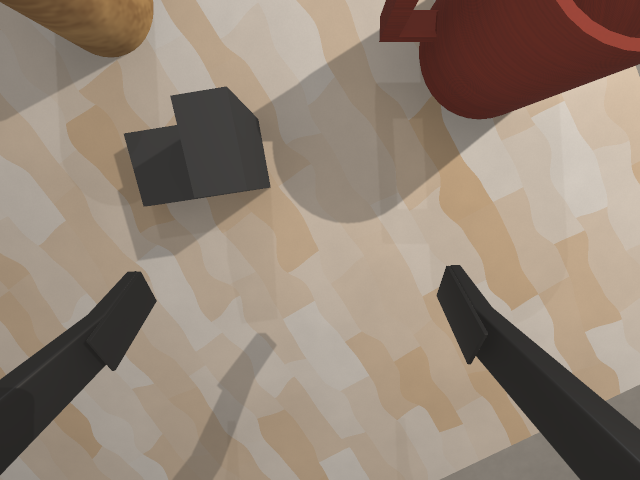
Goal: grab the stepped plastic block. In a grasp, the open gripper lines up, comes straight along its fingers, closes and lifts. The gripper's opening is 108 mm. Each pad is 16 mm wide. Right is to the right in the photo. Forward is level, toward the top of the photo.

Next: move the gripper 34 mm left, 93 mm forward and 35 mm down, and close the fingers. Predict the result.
The fingers miss it, and close on air.
